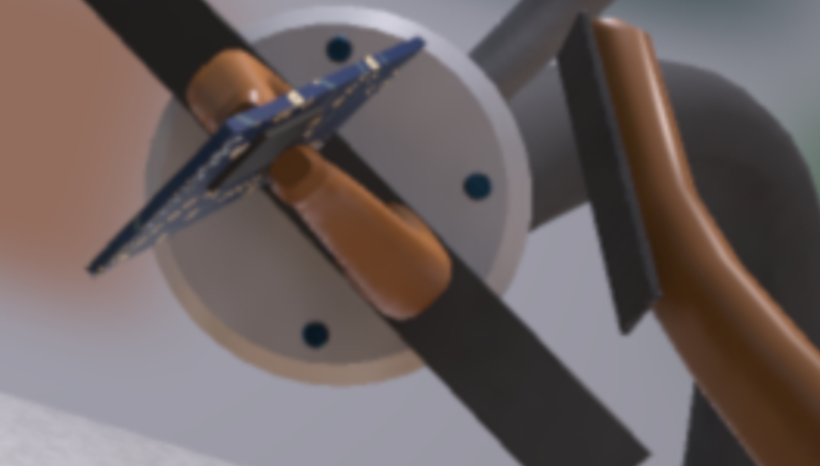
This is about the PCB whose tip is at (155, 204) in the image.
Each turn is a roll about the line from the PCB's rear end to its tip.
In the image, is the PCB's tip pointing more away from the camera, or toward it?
Toward
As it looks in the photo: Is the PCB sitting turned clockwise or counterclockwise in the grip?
Clockwise
